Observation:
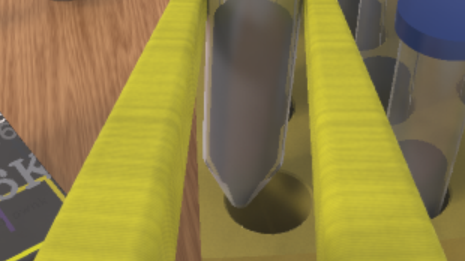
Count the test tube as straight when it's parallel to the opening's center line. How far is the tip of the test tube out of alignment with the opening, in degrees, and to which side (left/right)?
2 degrees, left
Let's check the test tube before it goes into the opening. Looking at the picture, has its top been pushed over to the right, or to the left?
Right
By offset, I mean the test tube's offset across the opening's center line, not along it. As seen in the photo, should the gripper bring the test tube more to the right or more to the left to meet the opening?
It should bring it more to the right.
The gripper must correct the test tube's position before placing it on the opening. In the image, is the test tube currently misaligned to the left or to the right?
To the left
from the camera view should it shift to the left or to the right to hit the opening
to the right
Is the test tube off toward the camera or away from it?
toward
